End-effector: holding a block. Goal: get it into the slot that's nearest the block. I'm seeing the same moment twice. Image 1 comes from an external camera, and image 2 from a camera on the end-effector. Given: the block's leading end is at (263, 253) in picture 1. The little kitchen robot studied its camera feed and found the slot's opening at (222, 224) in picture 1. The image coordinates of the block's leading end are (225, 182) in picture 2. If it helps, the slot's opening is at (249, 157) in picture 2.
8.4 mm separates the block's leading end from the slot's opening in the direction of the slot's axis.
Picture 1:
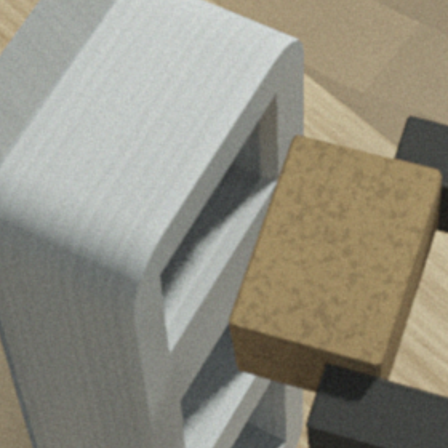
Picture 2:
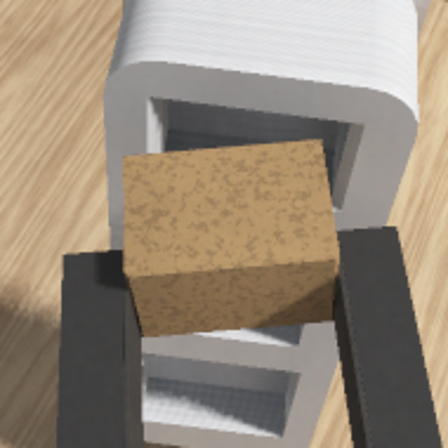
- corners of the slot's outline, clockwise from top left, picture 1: (270, 109), (272, 181), (175, 336), (167, 271)
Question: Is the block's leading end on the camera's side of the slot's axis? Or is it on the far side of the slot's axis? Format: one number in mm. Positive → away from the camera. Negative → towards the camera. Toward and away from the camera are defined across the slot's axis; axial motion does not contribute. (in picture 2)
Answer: -3.4
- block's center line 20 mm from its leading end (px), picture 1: (405, 291)
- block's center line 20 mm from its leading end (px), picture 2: (234, 296)
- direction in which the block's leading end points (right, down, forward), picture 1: [-0.94, -0.27, 0.22]
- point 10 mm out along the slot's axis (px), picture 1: (285, 252)
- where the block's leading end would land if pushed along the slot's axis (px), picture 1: (210, 229)
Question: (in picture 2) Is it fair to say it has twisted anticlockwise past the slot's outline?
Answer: Yes
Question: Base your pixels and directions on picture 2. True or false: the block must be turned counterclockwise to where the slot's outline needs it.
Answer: False
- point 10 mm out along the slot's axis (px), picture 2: (243, 207)
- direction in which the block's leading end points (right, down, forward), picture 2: [-0.08, -0.81, 0.58]
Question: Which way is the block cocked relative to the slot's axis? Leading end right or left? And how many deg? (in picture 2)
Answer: left, 10°
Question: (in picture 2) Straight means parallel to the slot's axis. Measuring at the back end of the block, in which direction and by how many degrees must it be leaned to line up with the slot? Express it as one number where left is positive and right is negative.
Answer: +10°
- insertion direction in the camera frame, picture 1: [-0.86, -0.41, 0.29]
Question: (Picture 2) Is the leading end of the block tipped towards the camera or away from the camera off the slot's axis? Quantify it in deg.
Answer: 0°
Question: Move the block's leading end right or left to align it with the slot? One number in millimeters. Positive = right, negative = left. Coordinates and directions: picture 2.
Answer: +3.3
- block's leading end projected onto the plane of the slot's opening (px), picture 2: (230, 141)
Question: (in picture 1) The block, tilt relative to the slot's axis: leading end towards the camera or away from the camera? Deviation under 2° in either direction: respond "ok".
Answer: towards
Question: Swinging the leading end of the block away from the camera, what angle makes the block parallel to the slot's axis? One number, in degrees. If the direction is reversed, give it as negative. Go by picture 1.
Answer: +5
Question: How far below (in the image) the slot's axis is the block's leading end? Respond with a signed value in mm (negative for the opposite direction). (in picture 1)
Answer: +1.4
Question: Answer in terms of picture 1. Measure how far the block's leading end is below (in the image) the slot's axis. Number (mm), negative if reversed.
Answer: +1.4
